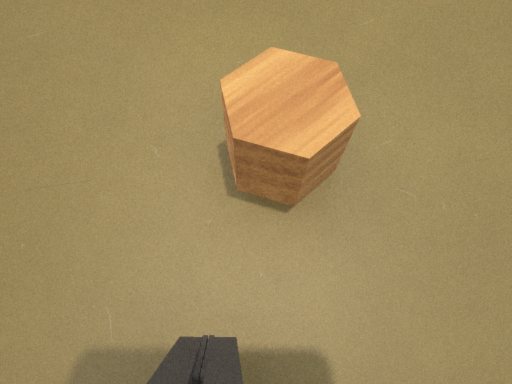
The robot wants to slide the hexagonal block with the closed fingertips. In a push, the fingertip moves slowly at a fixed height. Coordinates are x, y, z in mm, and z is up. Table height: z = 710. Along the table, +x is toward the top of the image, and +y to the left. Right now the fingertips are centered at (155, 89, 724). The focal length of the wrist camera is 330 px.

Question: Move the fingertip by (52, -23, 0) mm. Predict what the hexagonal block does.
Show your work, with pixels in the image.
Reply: The push goes from (208, 350) to (290, 170).
In the image, it goes mostly up.
The center of mass is at (283, 130).
The push's line passes right of the center of mass.
Pushing up, right of the center of mass, turns it counterclockwise.
Answer: It slides, and turns counterclockwise by about 15° (seen from above).
